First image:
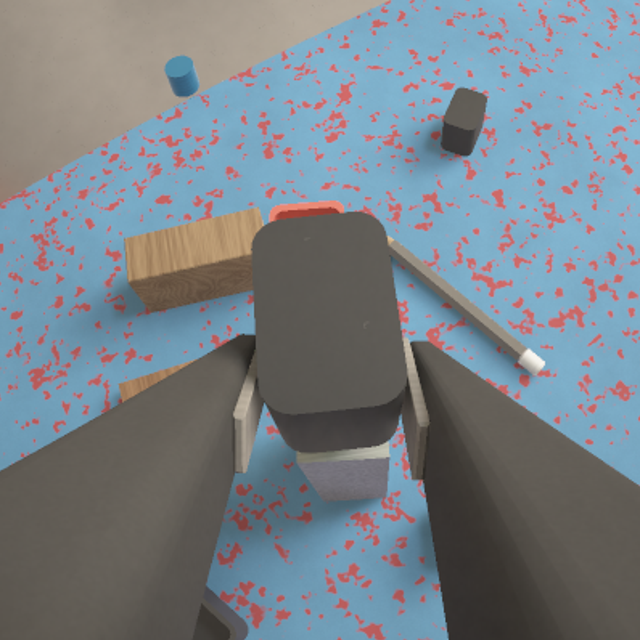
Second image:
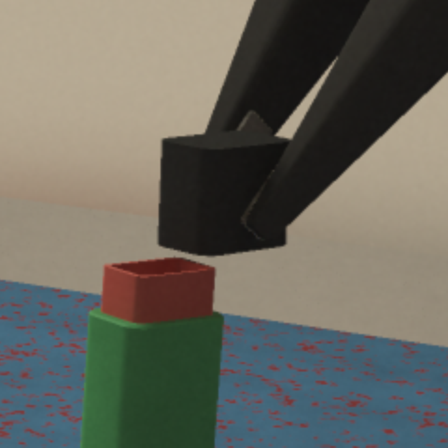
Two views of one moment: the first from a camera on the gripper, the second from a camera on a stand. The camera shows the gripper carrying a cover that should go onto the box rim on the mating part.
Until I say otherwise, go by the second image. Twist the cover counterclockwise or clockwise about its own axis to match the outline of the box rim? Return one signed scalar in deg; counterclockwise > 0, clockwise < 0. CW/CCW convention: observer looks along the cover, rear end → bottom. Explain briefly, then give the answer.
Across its bottom, its midline runs from [193, 238] to [251, 251]
Matched to the box rim, that would run from [194, 237] to [249, 251]
So it's rolled about 3° counterclockwise
So: -3
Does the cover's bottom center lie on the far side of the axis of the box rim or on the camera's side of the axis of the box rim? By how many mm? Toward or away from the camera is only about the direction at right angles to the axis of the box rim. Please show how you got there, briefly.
The second image: bottom at [221, 244], box rim at [159, 266]
The first image: bottom at [333, 367], box rim at [308, 257]
Let g be the gap along the axis, d the offset away from the second image's camera, and s the offset to the right in the second image
s ≈ 14.4 mm
In the second image it looks 6.5 mm out along the axis: 0.98 g + 0.21 d = 6.5
In the first image it looks -19.4 mm out along the axis: 0.46 g - 0.69 d - 0.56 s = -19.4
Solving: g = 2.7 mm, d = 18.2 mm
So: Far side, 18.2 mm
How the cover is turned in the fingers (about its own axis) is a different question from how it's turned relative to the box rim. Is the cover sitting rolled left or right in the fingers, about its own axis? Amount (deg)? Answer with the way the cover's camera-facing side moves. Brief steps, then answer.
Across its bottom, its midline runs from [193, 238] to [251, 251]
Square in the fingers, that would run from [197, 237] to [246, 252]
So it's rolled about 8° right
So: Right, 8°
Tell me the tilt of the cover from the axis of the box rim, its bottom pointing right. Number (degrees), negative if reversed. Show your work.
Bottom at [221, 244]
20 mm back along its center line: [225, 164]
If it were straight, that would be at [227, 164]
The difference has a component of 2.2 px left
At about 4.15 px/mm, that's 2.2 / 4.15 = 0.5 mm
Its rear end leans asin(0.5 / 20) = 1° that way, so its bottom points right
So: 1
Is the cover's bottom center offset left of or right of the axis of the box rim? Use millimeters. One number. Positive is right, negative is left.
14.4
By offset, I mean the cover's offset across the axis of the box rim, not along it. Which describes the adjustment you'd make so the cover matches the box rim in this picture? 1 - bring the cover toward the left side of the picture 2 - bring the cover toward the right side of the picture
1
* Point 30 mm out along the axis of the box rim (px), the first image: [289, 170]
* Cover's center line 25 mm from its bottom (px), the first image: [325, 310]
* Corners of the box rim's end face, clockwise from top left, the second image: [99, 264], [178, 256], [219, 268], [140, 277]
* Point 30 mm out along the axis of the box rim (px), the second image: [168, 143]
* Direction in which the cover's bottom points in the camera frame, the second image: [-0.01, 0.98, 0.18]
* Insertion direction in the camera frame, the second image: [-0.04, 0.98, 0.19]
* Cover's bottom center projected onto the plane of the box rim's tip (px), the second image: [220, 255]
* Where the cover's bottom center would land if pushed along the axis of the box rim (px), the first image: [334, 371]
